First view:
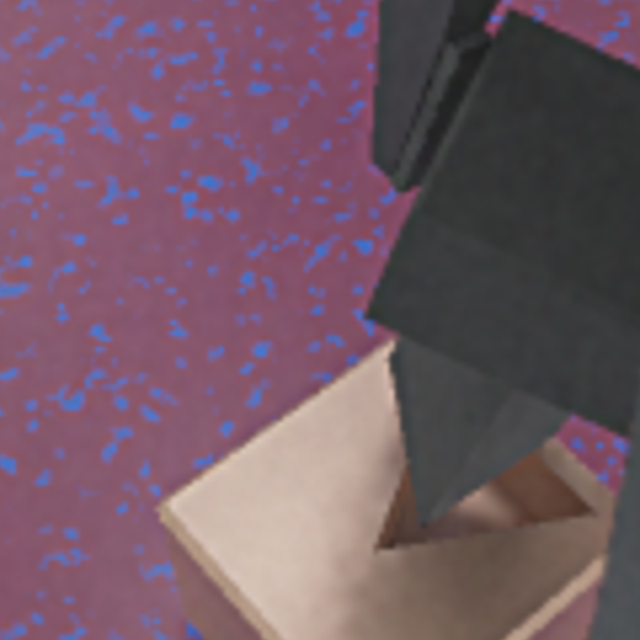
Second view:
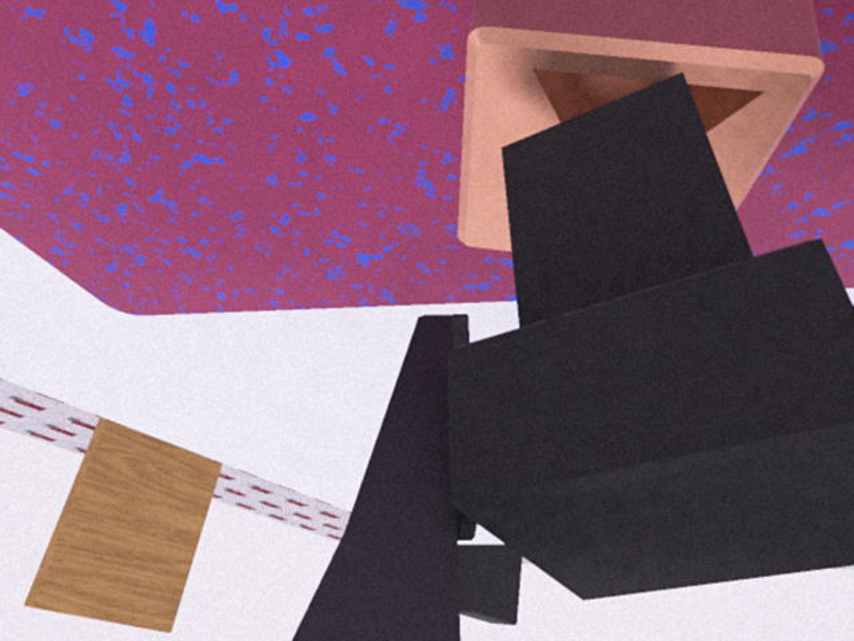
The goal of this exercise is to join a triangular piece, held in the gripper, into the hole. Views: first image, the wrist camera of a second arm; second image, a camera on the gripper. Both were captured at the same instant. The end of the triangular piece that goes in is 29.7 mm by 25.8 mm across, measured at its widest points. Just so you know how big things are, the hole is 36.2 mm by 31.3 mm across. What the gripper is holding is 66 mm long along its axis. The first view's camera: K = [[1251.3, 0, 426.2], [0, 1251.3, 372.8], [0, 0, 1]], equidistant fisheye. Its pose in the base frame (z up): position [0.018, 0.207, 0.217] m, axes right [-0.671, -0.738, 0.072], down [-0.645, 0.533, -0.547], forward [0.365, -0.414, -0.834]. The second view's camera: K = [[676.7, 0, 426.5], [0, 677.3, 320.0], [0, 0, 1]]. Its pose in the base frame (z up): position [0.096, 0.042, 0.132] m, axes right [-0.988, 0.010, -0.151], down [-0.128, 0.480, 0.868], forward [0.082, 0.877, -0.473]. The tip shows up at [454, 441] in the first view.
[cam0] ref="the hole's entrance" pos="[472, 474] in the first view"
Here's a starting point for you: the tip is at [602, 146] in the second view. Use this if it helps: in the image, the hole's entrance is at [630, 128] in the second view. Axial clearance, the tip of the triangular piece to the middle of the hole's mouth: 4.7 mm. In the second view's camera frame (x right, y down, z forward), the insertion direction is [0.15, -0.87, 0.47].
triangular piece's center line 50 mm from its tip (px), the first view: [570, 254]
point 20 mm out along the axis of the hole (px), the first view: [486, 408]
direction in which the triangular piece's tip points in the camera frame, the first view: [-0.27, 0.51, 0.82]
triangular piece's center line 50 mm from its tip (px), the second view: [664, 408]
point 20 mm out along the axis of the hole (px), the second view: [629, 221]
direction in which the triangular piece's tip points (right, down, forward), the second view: [0.00, -0.80, 0.59]
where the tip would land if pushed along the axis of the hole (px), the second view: [603, 126]
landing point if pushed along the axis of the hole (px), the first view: [451, 456]
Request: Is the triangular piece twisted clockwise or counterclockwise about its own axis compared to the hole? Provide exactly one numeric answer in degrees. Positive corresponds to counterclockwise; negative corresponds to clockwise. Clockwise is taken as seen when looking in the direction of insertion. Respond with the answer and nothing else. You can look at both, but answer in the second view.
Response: 29
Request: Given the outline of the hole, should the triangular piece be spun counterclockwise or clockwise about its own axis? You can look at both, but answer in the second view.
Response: clockwise
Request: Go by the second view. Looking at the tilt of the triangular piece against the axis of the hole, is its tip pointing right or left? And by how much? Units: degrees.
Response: left, 10 degrees
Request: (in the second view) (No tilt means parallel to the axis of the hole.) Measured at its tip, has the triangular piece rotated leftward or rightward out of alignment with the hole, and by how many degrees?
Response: Leftward, 10°
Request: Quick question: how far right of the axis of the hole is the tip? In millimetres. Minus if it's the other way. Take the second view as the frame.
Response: -4
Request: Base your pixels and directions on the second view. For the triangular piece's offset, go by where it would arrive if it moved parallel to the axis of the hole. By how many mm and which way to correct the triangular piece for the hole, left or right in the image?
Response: 4 mm right
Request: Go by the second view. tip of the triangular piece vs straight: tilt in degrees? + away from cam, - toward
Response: +6°
